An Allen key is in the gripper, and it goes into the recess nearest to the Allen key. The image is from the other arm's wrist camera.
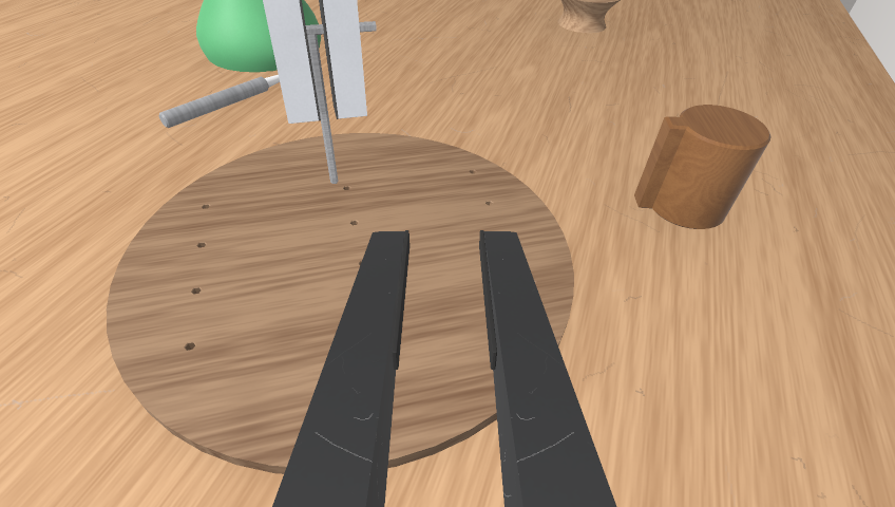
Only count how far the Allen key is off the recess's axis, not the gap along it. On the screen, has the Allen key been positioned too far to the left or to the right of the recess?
It has been positioned too far to the left.

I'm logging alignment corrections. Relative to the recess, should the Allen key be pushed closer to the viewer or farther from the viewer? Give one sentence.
It should be pushed farther from the viewer.

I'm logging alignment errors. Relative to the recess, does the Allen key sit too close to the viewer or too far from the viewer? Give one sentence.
It sits too close to the viewer.

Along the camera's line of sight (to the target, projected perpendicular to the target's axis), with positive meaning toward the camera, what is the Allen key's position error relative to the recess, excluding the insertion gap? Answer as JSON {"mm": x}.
{"mm": 3.4}
